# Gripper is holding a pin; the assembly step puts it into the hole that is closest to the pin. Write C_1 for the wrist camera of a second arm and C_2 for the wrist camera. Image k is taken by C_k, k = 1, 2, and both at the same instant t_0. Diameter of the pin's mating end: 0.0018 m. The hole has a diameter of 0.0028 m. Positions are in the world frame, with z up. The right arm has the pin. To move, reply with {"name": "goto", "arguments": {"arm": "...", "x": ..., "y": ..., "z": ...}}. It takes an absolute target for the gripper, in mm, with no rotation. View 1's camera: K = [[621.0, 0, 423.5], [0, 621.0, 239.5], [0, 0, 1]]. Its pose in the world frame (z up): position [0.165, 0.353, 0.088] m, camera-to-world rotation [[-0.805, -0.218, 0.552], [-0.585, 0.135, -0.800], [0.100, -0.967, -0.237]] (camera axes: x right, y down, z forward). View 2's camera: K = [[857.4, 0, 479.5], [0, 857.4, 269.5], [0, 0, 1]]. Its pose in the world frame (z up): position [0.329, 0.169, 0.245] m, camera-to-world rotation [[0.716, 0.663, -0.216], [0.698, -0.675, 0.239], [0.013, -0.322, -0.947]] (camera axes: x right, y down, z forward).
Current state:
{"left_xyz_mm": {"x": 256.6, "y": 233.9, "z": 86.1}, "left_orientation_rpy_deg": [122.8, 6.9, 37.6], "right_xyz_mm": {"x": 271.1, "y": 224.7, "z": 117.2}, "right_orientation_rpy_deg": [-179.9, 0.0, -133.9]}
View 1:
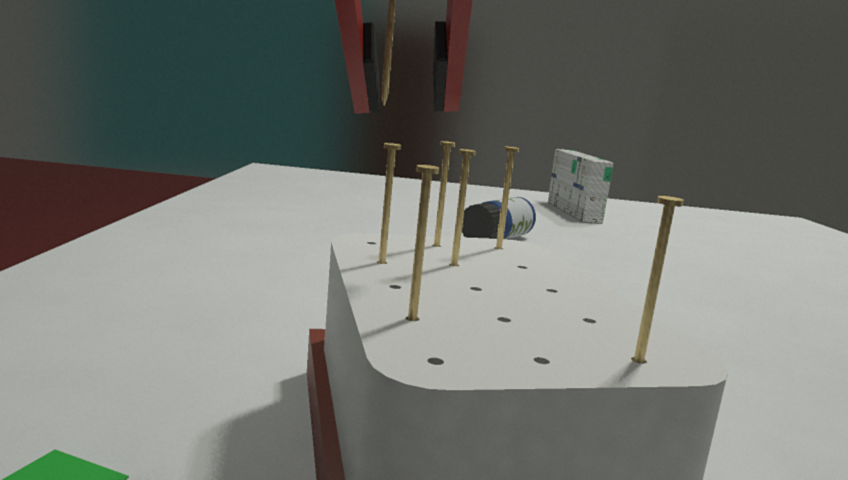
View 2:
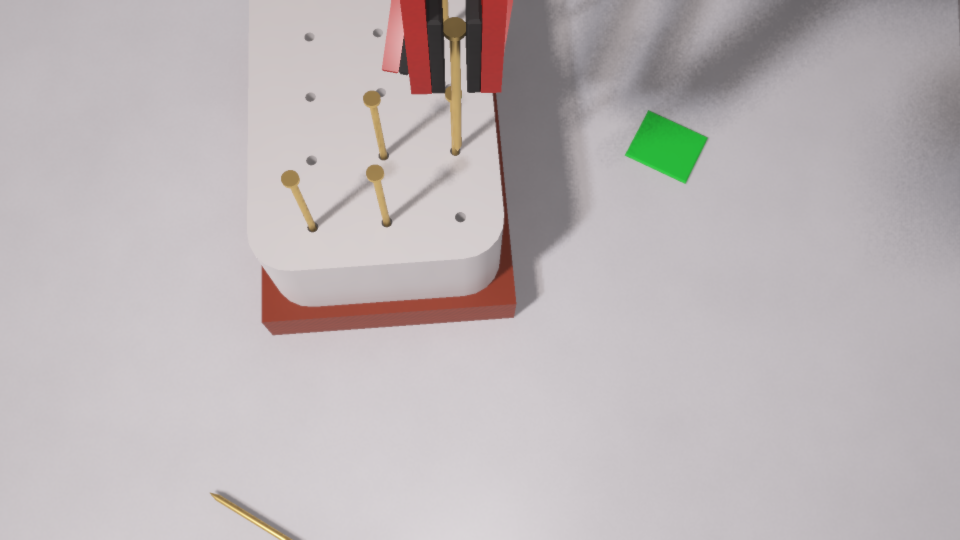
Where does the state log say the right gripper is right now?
{"x": 271.1, "y": 224.7, "z": 117.2}
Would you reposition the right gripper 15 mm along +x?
{"name": "goto", "arguments": {"arm": "right", "x": 286.1, "y": 224.7, "z": 117.2}}
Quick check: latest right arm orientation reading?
[-179.9, 0.0, -133.9]
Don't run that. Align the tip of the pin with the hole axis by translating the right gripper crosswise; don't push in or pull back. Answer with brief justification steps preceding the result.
Now at {"x": 271.1, "y": 224.7, "z": 117.2}
Move by {"x": 0.2, "y": 0.2, "z": 0.0}
x: 271.1 + 0.2 = 271.3
y: 224.7 + 0.2 = 224.9
z: 117.2 + 0.0 = 117.2
Answer: {"name": "goto", "arguments": {"arm": "right", "x": 271.3, "y": 224.9, "z": 117.2}}
